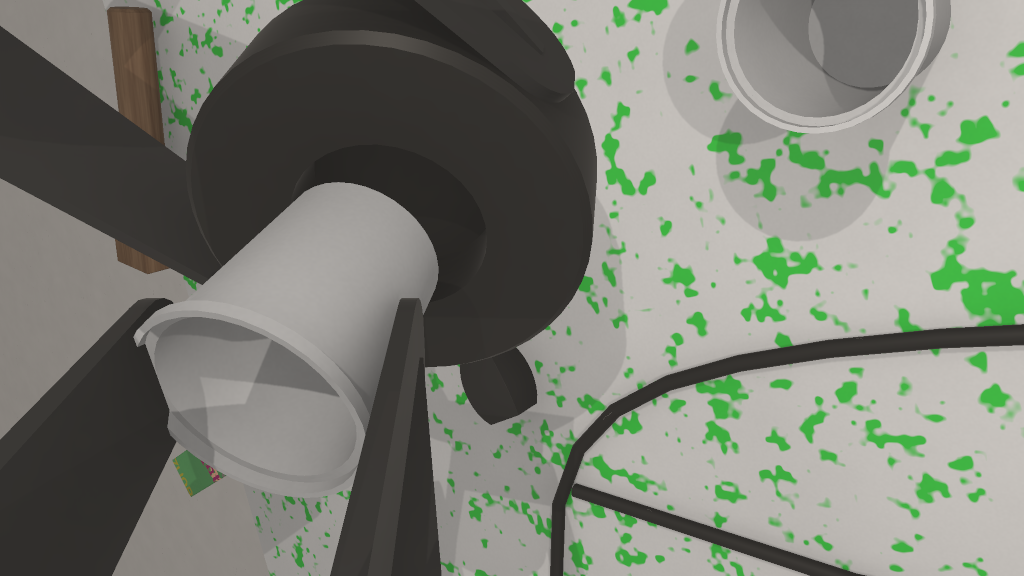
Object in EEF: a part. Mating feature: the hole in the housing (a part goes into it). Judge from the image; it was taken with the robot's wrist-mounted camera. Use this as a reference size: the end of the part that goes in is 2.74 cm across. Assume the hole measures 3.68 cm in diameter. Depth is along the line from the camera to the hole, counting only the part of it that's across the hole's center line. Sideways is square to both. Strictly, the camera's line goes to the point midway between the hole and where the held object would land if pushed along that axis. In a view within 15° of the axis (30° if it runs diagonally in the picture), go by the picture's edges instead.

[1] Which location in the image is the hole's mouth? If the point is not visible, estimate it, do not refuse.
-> (388, 230)
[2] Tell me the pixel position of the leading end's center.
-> (361, 253)
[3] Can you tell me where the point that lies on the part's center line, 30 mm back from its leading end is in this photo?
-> (273, 375)
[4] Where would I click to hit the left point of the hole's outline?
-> (292, 193)
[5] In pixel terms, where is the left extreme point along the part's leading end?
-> (288, 214)
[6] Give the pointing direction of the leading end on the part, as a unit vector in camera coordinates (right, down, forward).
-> [0.28, -0.61, 0.74]
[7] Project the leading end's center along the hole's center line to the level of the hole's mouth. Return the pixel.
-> (381, 205)
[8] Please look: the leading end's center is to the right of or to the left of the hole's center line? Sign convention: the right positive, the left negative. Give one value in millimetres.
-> -2.9
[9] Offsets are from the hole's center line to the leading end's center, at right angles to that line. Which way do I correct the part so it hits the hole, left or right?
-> right
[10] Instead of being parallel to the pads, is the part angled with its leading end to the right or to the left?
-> Right
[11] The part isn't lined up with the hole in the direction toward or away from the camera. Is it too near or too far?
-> Too near
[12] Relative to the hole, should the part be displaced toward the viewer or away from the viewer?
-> Away from the viewer
